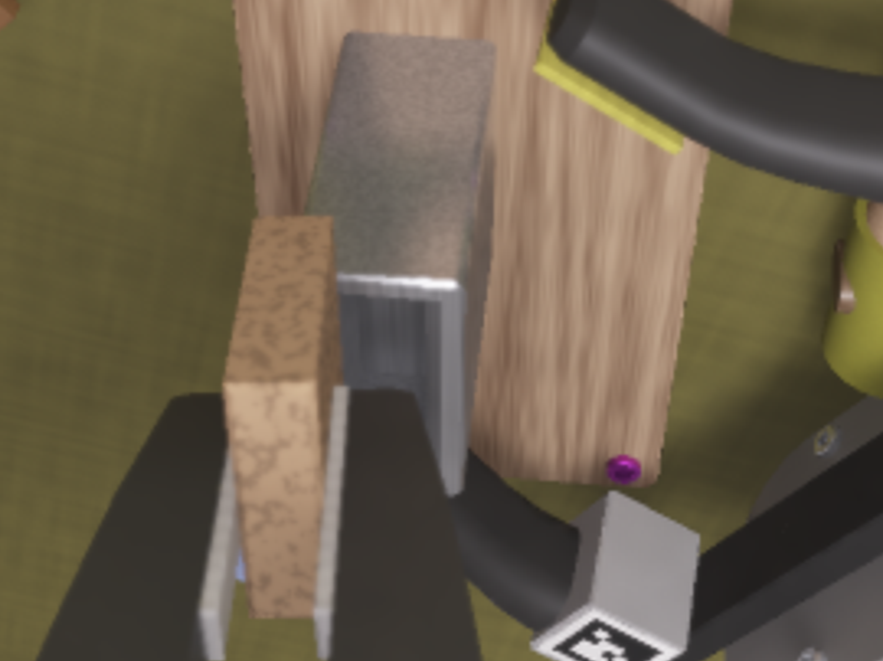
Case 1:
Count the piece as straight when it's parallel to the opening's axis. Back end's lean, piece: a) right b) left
a
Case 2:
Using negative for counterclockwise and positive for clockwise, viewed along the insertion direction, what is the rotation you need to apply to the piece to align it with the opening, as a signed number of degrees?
+2°
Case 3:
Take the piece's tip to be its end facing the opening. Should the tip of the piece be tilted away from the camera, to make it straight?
No
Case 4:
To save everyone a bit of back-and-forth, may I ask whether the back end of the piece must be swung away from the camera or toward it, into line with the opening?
Away
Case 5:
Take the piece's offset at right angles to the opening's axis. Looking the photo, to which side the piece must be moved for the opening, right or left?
Right
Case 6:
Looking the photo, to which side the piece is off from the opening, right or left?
Left
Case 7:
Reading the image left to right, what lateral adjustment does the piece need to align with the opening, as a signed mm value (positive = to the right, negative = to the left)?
+10 mm
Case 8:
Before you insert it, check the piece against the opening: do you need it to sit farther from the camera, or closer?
Farther
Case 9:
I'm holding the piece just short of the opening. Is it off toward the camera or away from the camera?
It's off toward the camera.
